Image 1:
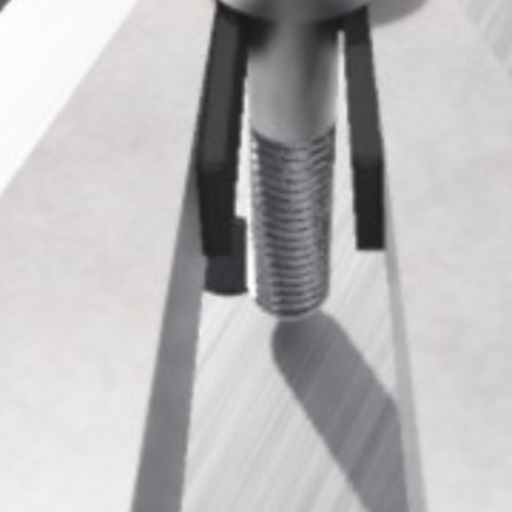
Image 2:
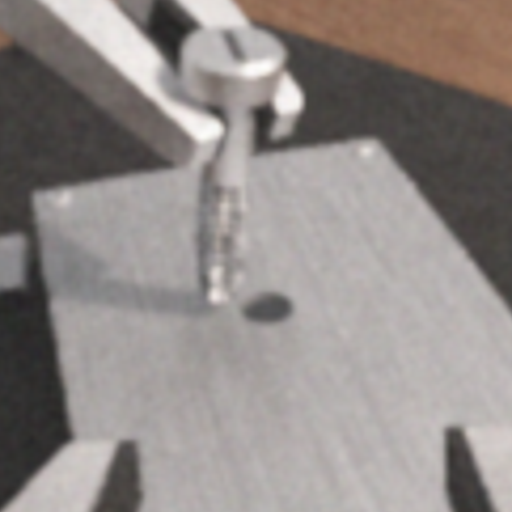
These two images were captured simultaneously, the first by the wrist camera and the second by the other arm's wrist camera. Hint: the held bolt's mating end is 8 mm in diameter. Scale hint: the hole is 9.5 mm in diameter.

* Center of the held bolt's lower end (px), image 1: (289,289)
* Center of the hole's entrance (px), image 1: (229,254)
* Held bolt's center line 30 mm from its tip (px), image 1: (293,59)
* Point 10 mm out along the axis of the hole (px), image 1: (228,200)
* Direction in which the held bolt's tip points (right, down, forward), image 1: [-0.01, 0.81, 0.58]
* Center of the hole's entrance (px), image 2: (267,307)
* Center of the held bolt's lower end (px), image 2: (216,288)
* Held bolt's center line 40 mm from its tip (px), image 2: (230,85)
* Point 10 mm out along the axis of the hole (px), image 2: (264,259)
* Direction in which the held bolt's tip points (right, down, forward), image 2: [-0.09, 0.69, 0.71]
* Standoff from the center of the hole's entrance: 4.1 mm
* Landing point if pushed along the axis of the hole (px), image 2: (217,307)
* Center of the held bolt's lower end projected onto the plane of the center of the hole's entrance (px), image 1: (288,310)
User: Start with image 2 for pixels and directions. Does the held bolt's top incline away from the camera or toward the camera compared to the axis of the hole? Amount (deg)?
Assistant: Toward, 6°
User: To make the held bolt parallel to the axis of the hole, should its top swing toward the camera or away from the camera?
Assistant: Away
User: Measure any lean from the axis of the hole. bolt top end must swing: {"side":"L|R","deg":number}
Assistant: {"side":"L","deg":7}
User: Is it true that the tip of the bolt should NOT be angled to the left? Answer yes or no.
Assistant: yes
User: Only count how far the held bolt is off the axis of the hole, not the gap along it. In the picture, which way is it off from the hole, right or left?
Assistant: left
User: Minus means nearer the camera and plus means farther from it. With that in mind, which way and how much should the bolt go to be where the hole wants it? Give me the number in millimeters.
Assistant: -0.9 mm
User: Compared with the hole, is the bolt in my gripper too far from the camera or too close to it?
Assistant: It's too far from the camera.
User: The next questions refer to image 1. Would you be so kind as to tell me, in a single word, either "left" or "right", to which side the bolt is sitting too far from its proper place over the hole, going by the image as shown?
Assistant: right
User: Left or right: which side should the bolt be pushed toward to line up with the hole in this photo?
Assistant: left
